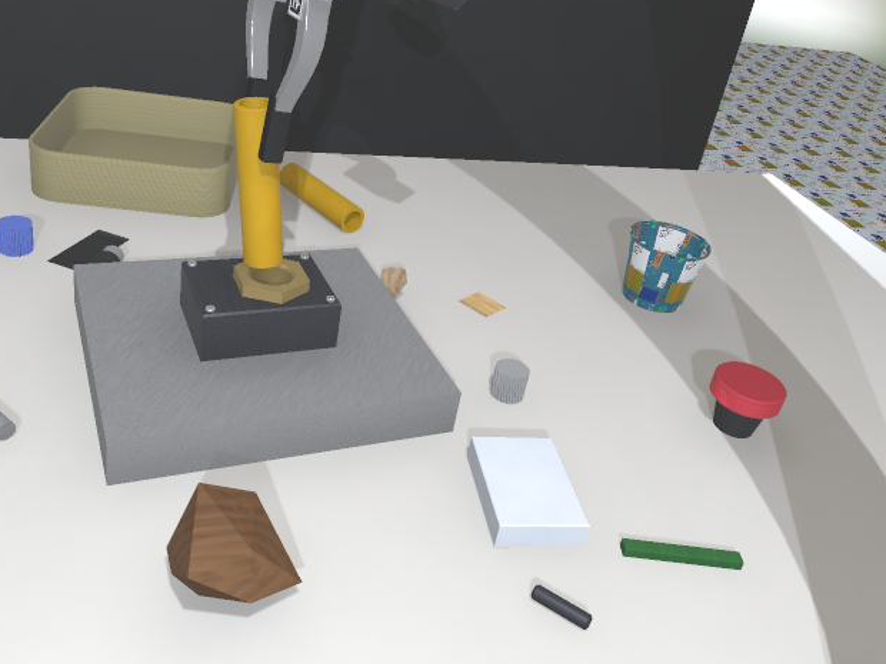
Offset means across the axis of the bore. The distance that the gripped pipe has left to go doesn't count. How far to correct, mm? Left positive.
-5.7 mm
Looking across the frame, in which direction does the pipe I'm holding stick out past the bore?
To the left.
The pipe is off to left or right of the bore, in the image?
Left
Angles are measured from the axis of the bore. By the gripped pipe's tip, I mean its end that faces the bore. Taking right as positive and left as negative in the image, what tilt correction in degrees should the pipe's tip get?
-7°
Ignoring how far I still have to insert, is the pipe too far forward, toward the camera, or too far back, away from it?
It's too far back.
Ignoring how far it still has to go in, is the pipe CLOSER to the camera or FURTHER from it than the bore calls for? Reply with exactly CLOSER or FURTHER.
FURTHER
